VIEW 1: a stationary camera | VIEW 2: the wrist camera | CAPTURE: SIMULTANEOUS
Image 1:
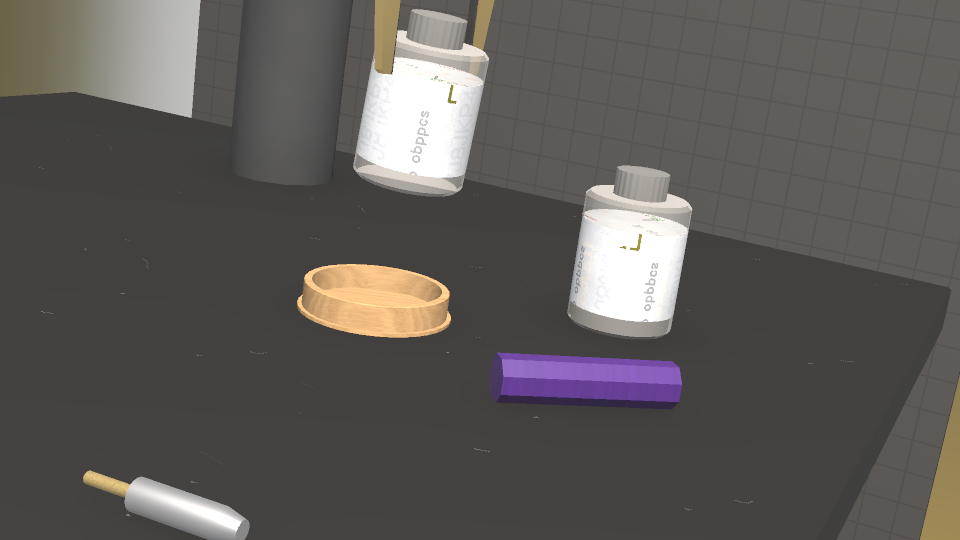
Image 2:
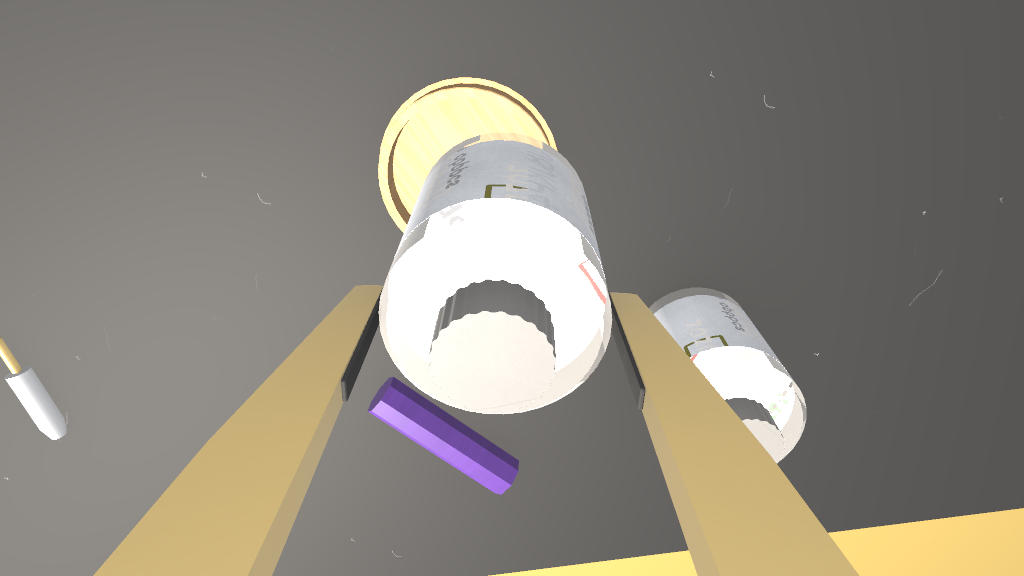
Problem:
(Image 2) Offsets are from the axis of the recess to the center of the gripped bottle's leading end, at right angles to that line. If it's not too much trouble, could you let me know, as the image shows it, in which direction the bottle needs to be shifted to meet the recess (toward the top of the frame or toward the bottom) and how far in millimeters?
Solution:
Toward the bottom of the frame, 2.3 mm
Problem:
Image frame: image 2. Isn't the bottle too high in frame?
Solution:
Yes
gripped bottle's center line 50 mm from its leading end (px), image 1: (428, 72)
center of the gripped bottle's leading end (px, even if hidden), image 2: (503, 212)
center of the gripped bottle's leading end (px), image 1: (407, 180)
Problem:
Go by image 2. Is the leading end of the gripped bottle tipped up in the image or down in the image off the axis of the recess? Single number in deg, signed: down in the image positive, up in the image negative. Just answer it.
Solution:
-5
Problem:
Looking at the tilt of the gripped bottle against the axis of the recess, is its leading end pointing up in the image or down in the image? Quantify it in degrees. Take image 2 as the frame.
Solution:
up, 5 degrees
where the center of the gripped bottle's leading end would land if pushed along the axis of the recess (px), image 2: (507, 173)
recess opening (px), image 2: (466, 179)
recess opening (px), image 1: (377, 284)
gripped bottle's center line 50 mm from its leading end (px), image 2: (497, 298)
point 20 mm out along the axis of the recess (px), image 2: (461, 194)
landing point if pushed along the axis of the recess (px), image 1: (395, 278)
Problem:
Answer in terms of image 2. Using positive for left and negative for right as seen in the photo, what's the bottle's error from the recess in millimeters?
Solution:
-15.1 mm
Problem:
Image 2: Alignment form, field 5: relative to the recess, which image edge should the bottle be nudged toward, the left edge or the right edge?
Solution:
Left edge
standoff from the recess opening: 46.9 mm
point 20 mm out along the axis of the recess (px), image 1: (382, 242)
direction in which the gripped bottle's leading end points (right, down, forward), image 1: [-0.21, 0.93, 0.30]
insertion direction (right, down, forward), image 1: [-0.13, 0.96, 0.25]
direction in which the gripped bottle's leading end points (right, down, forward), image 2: [0.02, -0.50, 0.86]
